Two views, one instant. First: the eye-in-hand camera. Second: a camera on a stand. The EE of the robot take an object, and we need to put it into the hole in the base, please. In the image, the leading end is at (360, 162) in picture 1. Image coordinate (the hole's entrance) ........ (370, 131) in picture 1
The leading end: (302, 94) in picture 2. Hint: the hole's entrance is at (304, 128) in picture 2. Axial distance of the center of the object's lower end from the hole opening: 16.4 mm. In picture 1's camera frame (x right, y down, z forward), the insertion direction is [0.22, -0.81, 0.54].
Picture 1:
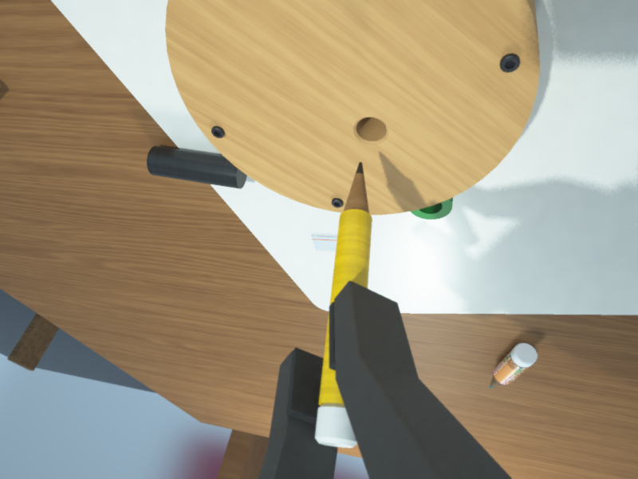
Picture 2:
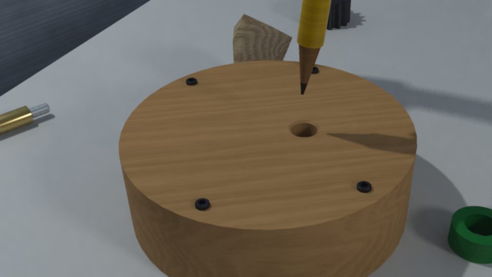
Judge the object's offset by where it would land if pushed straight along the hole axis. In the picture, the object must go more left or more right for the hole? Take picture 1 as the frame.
More right
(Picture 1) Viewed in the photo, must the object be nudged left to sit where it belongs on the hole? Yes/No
No
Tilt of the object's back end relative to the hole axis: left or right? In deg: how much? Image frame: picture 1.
Right, 6 deg
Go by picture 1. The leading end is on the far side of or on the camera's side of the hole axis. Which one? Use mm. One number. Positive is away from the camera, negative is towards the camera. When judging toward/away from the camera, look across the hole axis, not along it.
-0.4
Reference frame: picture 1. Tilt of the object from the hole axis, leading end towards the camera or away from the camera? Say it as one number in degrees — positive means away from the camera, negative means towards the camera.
-3
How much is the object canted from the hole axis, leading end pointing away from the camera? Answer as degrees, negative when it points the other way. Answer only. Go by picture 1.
-3
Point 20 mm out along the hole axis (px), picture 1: (361, 172)
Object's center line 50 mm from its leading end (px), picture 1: (348, 302)
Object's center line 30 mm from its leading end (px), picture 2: (313, 23)
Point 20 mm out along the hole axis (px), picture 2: (304, 85)
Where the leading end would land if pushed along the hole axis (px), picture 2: (301, 128)
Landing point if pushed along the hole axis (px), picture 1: (368, 130)
